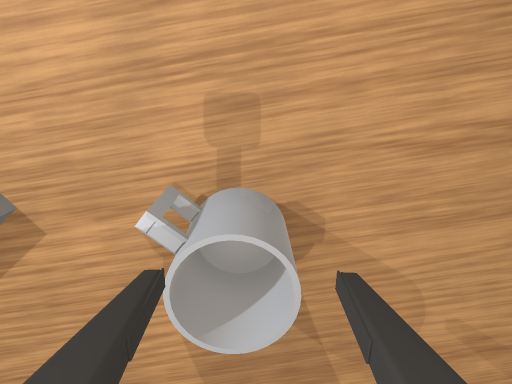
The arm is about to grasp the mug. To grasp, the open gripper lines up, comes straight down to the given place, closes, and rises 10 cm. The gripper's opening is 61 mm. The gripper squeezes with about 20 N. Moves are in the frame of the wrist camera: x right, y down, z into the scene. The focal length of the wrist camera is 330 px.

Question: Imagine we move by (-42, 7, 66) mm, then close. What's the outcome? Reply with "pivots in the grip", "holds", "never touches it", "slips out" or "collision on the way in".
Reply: holds

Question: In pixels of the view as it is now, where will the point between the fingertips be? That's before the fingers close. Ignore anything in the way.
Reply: (176, 260)

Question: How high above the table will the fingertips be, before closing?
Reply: 80 mm

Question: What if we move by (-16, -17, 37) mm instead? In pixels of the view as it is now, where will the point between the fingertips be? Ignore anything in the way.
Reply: (218, 221)

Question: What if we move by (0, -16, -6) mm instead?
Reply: (250, 237)

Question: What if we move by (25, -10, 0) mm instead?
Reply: (321, 250)

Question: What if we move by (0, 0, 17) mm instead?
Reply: (251, 267)
